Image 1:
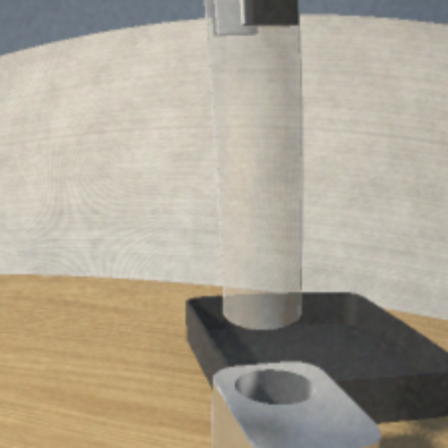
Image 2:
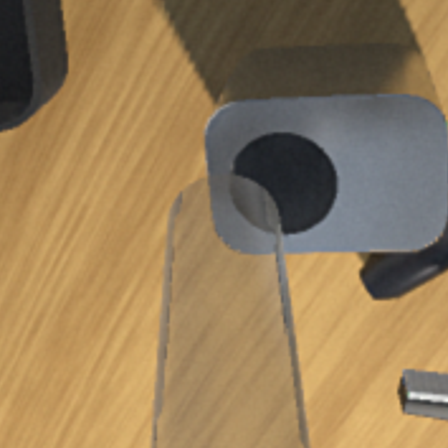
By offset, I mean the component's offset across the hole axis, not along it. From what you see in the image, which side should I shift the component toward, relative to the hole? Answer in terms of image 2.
The right
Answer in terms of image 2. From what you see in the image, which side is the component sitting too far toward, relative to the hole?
The left
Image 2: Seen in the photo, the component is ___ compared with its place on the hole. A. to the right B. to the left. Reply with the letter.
B
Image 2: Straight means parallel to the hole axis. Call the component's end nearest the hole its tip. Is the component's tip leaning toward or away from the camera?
It's leaning toward the camera.
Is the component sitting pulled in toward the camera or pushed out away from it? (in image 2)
Pushed out away from the camera, 5.3 mm.
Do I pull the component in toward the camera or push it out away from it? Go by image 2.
Pull it in toward the camera, 5.3 mm.
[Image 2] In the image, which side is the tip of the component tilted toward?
Left
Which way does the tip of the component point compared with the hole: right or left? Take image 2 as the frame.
Left
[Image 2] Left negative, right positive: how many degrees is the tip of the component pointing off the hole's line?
-8.5°
